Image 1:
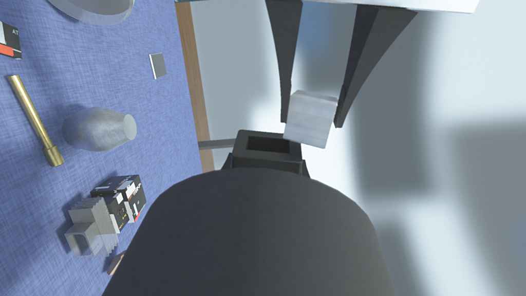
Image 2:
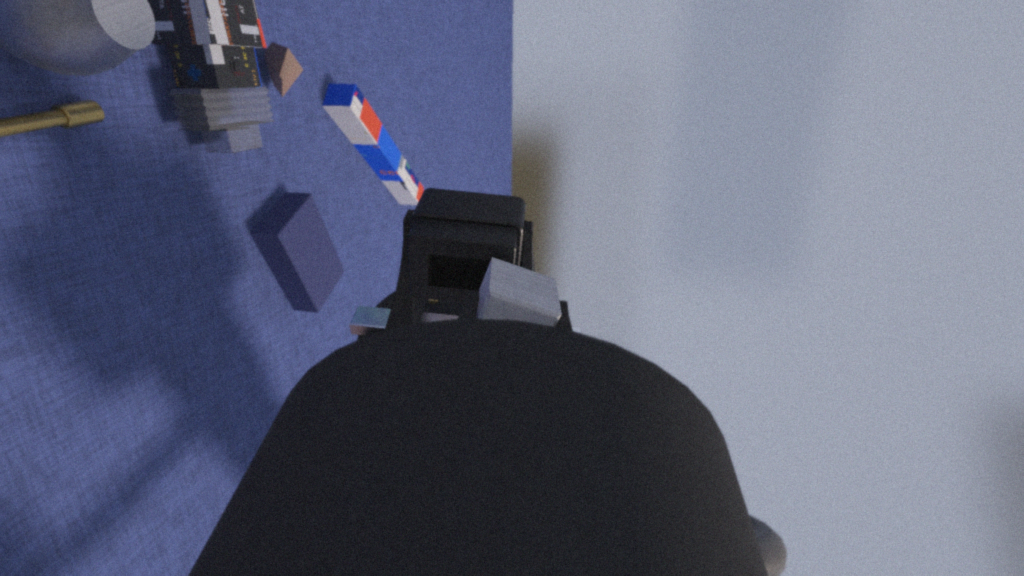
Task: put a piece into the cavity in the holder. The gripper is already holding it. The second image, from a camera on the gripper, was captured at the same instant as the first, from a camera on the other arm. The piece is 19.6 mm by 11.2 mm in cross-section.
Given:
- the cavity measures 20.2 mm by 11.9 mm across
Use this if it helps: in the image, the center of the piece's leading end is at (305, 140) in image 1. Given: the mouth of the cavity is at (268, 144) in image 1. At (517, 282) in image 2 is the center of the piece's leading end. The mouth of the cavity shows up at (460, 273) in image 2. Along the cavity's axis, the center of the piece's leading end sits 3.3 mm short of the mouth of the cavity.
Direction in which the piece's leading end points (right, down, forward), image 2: [0.00, -0.47, 0.88]
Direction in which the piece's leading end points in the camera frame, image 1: [-0.13, 0.89, 0.43]

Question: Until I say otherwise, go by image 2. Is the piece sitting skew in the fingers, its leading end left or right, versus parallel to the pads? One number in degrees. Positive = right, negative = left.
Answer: -3
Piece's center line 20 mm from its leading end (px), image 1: (314, 98)

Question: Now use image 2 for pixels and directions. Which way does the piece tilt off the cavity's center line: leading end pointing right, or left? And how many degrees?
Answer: Left, 2°

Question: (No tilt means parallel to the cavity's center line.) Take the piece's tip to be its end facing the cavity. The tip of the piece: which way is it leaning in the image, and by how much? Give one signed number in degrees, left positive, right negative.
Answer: 2°
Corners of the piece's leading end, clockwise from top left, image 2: (494, 259), (551, 279), (539, 305), (483, 286)
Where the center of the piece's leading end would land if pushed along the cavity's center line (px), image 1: (304, 146)
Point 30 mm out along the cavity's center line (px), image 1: (273, 83)

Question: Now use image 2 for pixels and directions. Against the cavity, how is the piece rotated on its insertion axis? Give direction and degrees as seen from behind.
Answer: Clockwise 16°

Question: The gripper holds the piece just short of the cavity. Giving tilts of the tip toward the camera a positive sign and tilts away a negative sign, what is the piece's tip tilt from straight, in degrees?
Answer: -10°

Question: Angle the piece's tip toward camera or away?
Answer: toward
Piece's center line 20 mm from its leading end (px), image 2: (517, 318)
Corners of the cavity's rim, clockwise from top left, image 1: (248, 135), (289, 139), (289, 153), (245, 149)
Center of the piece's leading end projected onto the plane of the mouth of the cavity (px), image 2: (517, 276)

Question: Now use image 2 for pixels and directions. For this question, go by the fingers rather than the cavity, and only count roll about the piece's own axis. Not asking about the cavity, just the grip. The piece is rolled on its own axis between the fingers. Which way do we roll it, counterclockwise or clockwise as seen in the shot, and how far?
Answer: Counterclockwise, 16°

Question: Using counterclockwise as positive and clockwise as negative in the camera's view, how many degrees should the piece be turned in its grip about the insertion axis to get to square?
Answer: +16°
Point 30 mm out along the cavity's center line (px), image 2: (442, 343)

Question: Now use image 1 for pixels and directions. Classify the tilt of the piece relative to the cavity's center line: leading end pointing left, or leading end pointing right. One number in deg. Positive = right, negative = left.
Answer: -3

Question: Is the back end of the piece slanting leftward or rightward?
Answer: It slants rightward.
